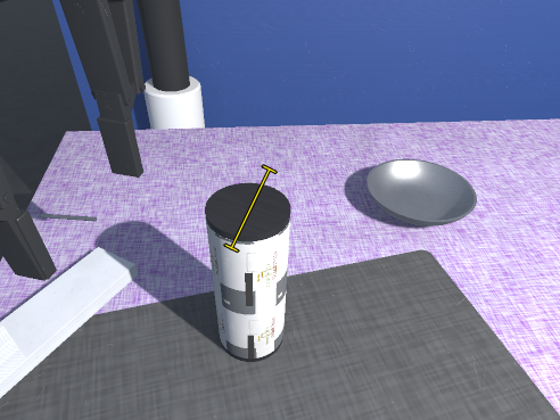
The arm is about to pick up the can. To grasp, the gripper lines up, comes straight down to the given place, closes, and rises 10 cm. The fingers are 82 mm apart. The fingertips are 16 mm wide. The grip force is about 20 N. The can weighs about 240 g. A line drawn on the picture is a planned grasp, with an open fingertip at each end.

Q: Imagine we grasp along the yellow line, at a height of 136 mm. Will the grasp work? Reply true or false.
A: false
